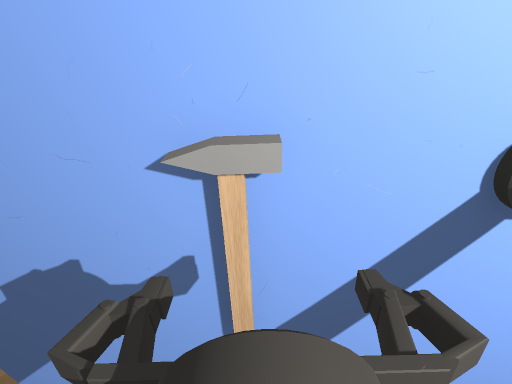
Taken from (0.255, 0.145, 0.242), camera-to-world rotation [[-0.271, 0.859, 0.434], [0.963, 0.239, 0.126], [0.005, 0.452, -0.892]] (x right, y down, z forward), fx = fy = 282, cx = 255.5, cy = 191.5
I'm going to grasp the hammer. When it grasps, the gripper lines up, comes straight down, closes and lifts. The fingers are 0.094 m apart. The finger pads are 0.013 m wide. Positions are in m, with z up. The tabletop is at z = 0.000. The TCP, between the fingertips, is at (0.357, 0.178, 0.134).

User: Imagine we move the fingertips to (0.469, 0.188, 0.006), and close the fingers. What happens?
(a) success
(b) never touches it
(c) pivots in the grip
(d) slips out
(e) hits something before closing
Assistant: c

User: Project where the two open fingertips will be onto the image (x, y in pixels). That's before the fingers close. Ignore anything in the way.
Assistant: (197, 272) and (282, 269)

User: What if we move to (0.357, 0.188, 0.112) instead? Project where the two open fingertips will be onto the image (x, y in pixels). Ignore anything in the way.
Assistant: (198, 260) and (358, 254)

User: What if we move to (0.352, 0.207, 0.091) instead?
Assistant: (234, 239) and (378, 234)

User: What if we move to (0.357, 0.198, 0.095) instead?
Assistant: (219, 245) and (365, 240)

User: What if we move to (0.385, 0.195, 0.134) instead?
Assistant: (194, 327) and (361, 322)
